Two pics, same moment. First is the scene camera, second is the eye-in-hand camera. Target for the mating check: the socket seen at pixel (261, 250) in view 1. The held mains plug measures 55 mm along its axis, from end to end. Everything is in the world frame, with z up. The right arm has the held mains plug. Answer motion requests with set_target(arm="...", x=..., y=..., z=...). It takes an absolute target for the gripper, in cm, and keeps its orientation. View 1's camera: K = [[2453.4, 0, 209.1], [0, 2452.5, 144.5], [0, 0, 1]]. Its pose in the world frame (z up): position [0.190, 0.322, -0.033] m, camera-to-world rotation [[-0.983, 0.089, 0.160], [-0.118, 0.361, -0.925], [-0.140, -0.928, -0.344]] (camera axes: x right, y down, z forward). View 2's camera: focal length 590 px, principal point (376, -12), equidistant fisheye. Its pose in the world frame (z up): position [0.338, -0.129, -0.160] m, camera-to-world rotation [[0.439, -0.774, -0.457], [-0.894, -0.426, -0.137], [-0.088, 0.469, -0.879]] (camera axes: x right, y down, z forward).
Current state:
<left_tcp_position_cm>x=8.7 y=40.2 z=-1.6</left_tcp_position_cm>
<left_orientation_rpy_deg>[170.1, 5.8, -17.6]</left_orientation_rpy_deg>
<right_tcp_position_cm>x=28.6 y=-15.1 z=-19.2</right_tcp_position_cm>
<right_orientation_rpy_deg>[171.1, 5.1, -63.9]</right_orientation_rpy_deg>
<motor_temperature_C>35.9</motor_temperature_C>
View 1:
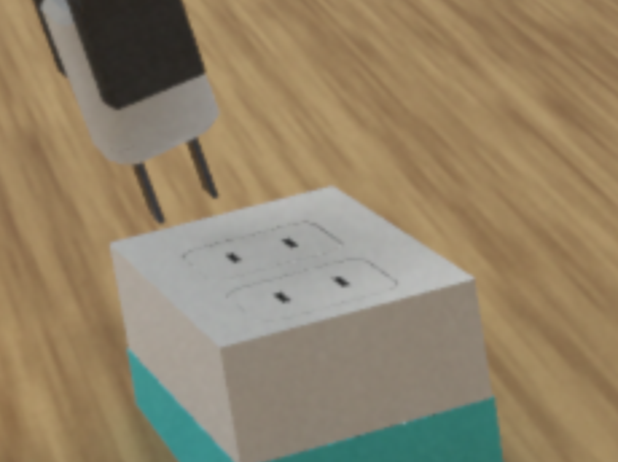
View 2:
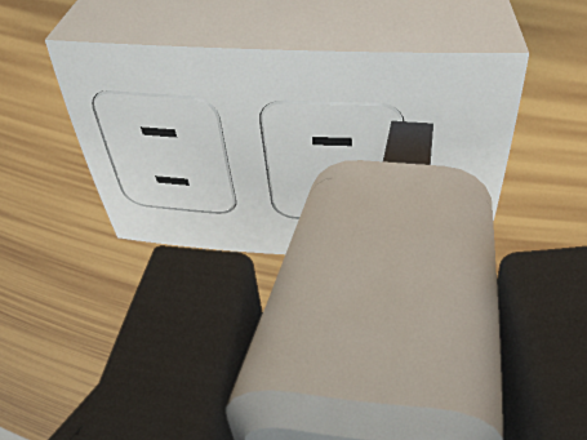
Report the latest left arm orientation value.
[170.1, 5.8, -17.6]
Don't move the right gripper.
set_target(arm="right", x=28.6, y=-15.1, z=-19.2)
